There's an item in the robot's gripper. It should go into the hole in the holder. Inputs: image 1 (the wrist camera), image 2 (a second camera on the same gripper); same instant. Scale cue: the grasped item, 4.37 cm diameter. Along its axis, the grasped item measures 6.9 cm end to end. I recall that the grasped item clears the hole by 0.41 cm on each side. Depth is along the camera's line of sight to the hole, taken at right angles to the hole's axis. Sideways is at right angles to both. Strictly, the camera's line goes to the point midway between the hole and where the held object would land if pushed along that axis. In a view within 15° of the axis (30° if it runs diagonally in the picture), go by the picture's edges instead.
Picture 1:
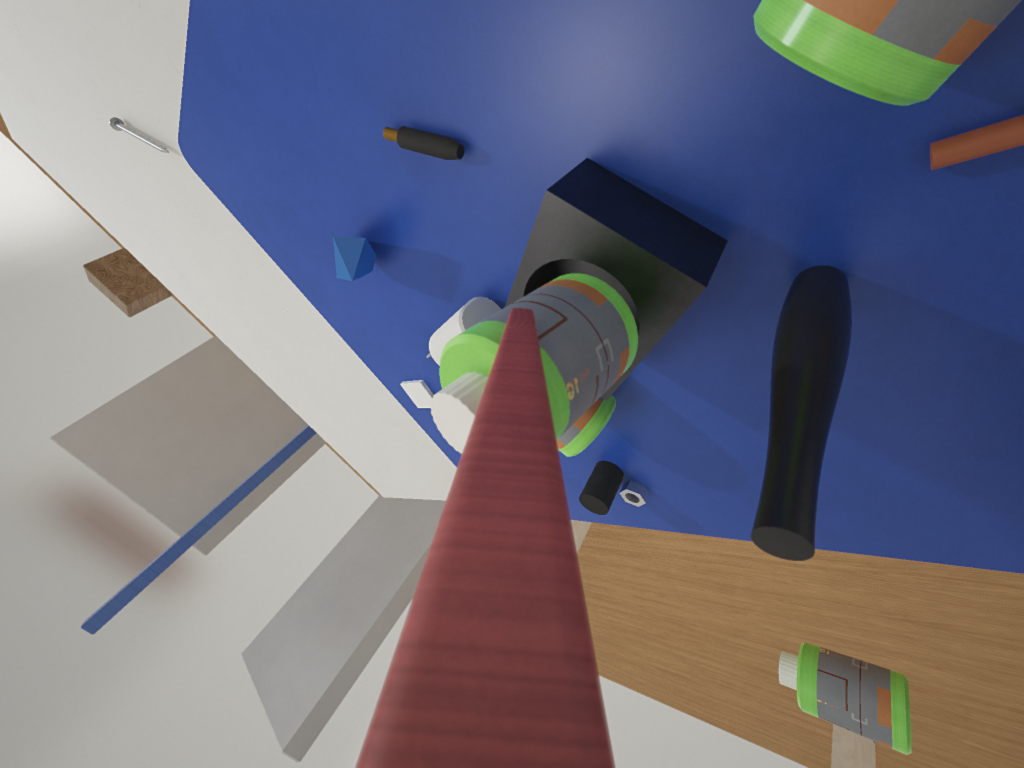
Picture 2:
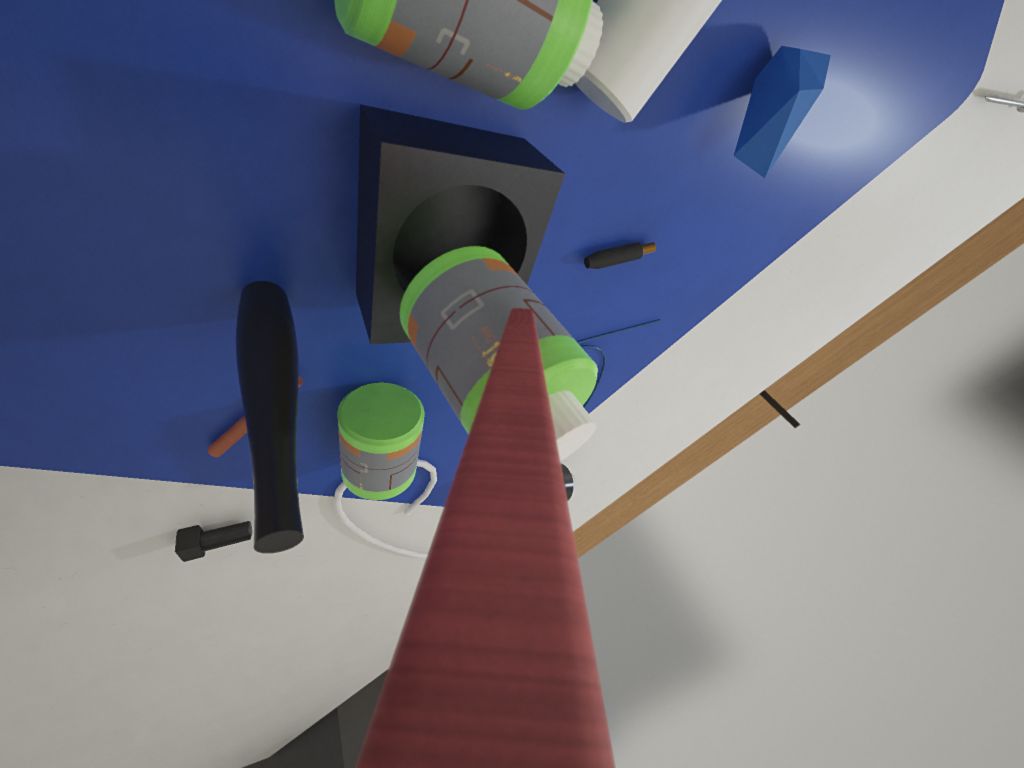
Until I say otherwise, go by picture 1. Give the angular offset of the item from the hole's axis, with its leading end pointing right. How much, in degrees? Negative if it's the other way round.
11.1
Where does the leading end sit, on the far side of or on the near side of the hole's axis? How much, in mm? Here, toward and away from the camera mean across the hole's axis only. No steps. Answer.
9 mm to the near side
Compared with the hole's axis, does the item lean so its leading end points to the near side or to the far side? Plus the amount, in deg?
3.5 degrees to the far side
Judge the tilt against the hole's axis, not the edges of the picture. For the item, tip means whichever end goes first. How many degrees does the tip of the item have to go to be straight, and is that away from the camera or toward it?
3.5°, toward the camera
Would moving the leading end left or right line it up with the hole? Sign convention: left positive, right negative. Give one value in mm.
5
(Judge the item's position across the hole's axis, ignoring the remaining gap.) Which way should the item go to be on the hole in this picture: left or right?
left
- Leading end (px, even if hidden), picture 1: [585, 328]
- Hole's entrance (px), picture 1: [577, 317]
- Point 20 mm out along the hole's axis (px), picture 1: [556, 345]
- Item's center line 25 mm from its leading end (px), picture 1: [547, 357]
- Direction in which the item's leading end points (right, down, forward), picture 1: [0.63, -0.48, 0.61]
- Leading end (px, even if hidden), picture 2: [455, 296]
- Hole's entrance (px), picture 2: [463, 256]
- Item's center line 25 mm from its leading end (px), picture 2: [489, 343]
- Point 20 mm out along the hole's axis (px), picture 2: [482, 286]
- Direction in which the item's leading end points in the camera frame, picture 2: [-0.53, -0.73, 0.44]
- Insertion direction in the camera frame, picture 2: [-0.39, -0.71, 0.59]
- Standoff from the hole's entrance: 13 mm
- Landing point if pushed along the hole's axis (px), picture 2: [444, 277]
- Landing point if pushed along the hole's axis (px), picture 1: [598, 310]
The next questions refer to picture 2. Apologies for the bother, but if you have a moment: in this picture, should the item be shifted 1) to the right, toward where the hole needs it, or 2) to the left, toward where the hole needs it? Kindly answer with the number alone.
1
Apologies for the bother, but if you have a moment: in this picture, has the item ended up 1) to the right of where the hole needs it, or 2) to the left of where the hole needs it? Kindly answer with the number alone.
2
